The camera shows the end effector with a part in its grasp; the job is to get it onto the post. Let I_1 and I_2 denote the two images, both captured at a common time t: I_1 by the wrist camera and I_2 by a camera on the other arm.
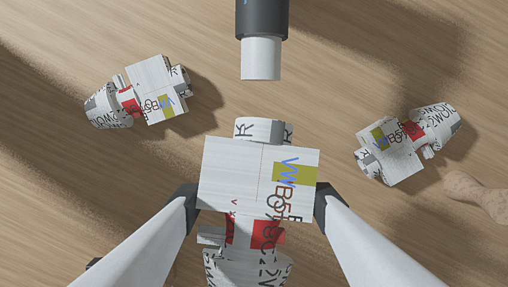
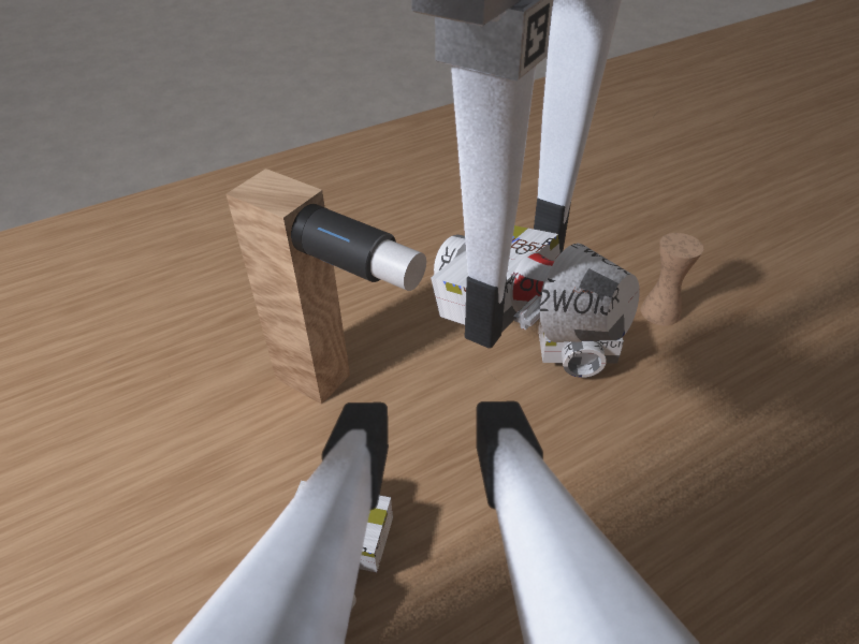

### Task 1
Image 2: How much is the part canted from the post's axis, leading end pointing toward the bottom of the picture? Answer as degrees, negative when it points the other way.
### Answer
5
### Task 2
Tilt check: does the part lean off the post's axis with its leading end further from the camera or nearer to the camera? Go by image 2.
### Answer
Further
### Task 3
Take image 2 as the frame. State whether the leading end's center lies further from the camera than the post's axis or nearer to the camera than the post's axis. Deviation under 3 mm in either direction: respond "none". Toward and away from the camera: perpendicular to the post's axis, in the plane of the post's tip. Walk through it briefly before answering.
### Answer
Image 2: leading end at [453, 263], post at [415, 272]
Image 1: leading end at [264, 123], post at [260, 80]
Let g be the gap along the axis, d the offset away from image 2's camera, and s the offset downward in image 2
s ≈ -9.6 mm
In image 2 it looks 13.8 mm out along the axis: 0.89 g + 0.45 d + 0.01 s = 13.8
In image 1 it looks 2.1 mm across the axis (right is positive): 0.7 d - 0.71 s = 2.1
Solving: g = 19.0 mm, d = -6.7 mm
Answer: Nearer
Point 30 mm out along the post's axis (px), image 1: [259, 143]
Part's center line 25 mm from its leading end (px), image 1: [257, 179]
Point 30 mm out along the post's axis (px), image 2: [472, 295]
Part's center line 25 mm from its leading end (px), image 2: [500, 276]
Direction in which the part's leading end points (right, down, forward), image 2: [-0.74, -0.25, 0.62]
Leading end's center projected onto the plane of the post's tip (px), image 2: [416, 249]
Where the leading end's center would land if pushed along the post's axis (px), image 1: [265, 79]
